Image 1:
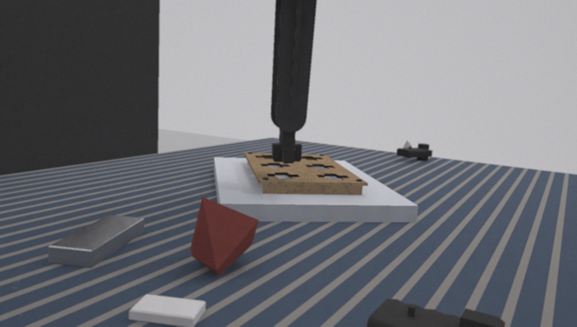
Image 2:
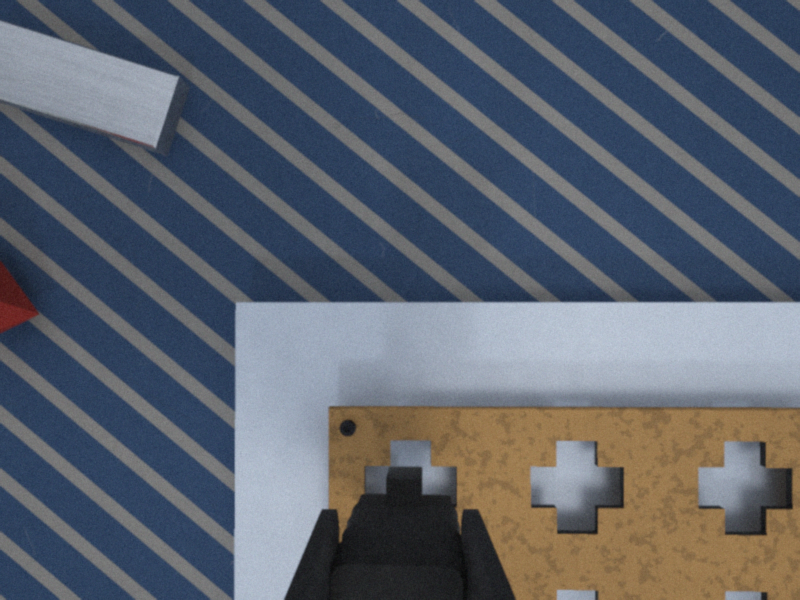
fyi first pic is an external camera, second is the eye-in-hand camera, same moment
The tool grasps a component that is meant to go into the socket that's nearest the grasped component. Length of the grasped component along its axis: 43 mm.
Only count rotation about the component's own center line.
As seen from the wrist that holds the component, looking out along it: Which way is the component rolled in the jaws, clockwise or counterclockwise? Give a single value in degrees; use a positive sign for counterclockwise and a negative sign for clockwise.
0
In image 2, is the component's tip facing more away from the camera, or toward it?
Away
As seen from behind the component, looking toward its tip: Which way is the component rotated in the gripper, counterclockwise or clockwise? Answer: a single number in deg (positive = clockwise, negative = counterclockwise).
0
